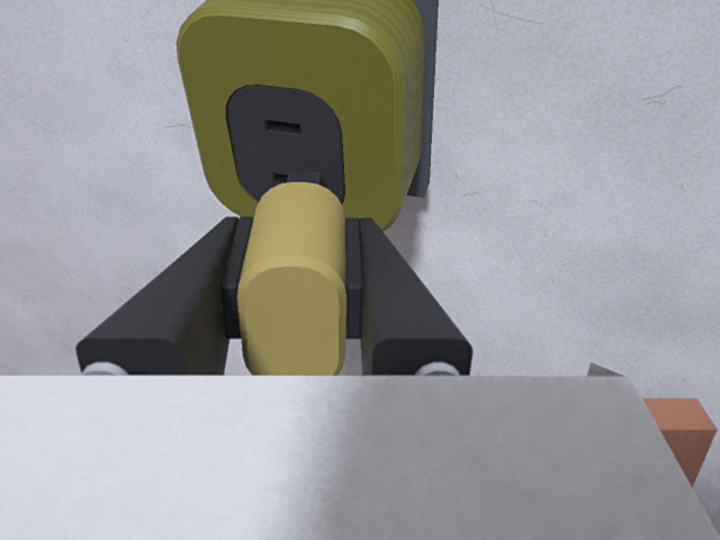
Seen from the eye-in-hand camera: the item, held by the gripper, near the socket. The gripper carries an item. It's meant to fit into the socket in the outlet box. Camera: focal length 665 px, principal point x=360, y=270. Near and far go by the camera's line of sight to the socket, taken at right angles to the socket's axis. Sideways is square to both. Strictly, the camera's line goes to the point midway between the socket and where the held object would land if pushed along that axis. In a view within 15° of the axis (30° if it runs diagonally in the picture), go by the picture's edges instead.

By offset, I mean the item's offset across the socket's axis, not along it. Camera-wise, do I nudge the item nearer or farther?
nearer
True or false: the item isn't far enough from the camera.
False
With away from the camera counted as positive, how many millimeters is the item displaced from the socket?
5.0 mm
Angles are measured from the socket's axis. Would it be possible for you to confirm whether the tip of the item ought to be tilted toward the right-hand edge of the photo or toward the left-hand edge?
It ought to be tilted toward the right-hand edge.
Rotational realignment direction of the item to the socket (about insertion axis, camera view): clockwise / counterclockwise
counterclockwise
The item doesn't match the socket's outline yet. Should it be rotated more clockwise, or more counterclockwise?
It should be rotated more counterclockwise.
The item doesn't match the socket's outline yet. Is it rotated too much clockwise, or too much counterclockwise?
It's rotated too much clockwise.
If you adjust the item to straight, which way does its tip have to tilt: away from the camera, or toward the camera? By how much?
Toward the camera, 19 degrees
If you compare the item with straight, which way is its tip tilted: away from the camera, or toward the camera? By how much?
Away from the camera, 19 degrees
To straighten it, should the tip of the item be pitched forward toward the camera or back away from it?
The tip should be pitched forward toward the camera.
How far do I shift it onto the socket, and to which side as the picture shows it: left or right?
8.2 mm to the left
